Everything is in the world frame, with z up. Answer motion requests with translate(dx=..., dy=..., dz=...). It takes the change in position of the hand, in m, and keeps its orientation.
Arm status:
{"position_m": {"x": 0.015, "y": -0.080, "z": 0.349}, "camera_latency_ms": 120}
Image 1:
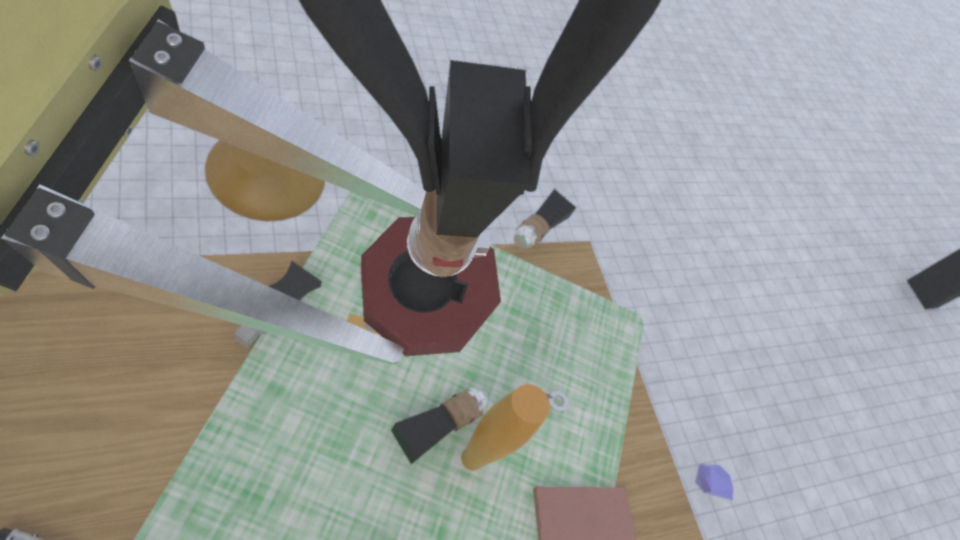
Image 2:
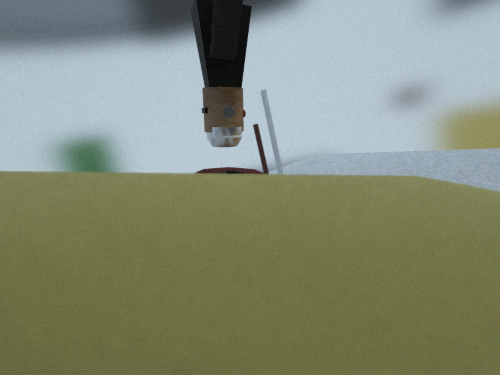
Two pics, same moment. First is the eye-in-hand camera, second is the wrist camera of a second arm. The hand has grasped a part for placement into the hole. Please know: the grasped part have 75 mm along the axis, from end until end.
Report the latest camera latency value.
120 ms

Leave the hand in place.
translate(dx=0.000, dy=0.000, dz=0.000)
